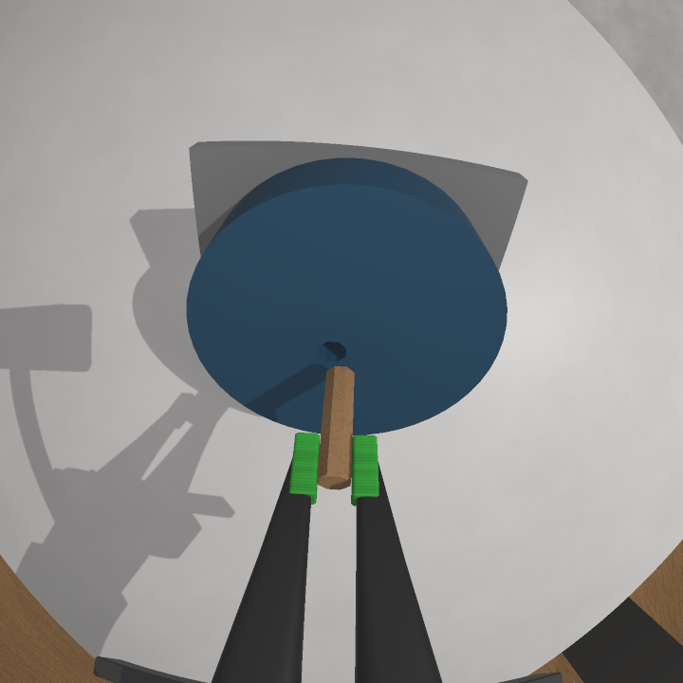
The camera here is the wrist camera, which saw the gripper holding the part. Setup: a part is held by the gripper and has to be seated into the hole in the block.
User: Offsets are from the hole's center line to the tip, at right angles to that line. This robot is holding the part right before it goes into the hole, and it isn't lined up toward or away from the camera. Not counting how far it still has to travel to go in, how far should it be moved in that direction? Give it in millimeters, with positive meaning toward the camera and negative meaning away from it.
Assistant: +3.6 mm

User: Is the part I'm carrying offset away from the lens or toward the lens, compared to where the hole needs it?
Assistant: It's offset away from the lens.
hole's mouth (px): [332, 351]
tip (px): [340, 374]
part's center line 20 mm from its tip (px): [337, 417]
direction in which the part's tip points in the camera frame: [0.04, -0.70, 0.71]
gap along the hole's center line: 8.8 mm
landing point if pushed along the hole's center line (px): [340, 358]
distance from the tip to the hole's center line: 5.1 mm
